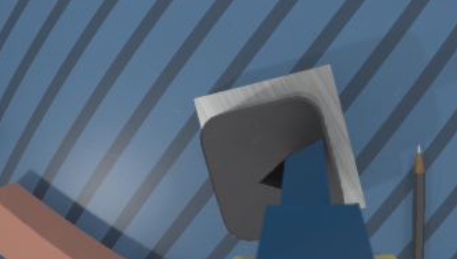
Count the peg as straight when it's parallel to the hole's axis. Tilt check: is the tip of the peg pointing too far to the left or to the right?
left
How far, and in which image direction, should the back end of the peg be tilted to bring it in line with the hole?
2° to the left
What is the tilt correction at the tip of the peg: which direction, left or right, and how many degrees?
Right, 2°
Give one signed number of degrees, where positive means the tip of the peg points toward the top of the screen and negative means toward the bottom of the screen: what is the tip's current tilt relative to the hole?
8
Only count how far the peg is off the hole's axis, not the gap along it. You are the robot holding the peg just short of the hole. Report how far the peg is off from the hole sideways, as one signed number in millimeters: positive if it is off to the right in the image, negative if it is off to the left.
+9.9 mm
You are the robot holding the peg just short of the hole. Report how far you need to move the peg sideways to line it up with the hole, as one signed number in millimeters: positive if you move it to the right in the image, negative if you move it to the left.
-9.9 mm
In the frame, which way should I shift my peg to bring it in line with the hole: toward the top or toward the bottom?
bottom
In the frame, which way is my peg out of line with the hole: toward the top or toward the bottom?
top
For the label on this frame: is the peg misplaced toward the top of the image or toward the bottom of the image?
Top
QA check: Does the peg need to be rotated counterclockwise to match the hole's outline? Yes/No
Yes
